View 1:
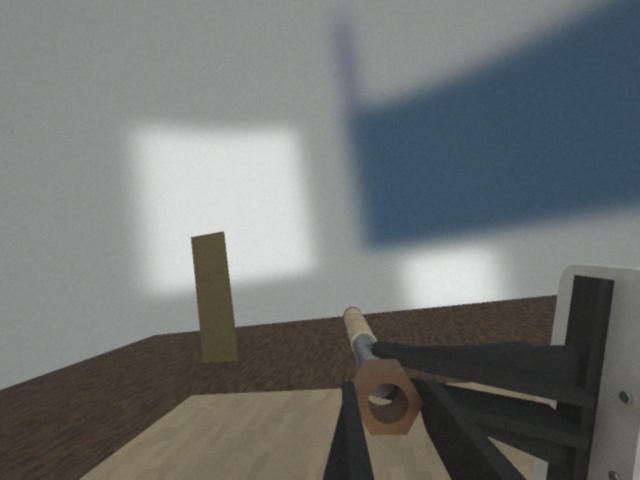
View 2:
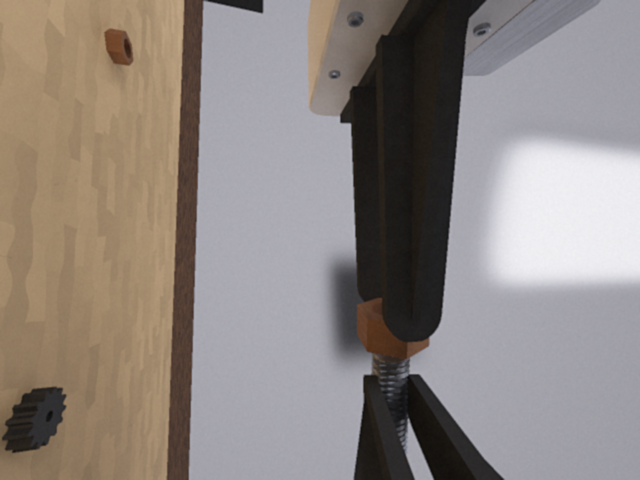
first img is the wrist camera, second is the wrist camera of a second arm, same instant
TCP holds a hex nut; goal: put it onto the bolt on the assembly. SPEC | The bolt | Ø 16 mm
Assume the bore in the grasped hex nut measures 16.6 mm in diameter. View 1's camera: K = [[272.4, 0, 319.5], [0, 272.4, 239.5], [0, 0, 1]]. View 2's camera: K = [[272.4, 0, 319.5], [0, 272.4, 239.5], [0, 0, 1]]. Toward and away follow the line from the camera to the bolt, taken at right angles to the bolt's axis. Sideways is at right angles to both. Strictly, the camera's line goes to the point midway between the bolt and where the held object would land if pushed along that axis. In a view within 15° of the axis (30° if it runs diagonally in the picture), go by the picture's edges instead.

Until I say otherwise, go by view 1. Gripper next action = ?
It's lined up and straight, so guide it straight on.

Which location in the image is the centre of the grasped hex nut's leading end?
(381, 386)

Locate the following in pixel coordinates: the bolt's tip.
(379, 381)

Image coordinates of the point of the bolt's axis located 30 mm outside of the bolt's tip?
(395, 421)

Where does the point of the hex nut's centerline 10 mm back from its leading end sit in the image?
(386, 398)

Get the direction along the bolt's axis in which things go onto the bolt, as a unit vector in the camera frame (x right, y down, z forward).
[0.02, 0.03, 1.00]

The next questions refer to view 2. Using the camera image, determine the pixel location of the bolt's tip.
(390, 351)

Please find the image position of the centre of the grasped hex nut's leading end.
(391, 340)

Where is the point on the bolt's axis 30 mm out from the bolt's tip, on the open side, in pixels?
(391, 282)

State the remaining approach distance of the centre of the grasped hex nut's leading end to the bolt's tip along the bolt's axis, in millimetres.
5 mm

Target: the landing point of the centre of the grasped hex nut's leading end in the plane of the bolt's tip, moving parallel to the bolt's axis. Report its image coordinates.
(390, 351)

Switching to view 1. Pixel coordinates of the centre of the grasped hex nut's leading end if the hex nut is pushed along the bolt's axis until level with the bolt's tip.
(379, 381)
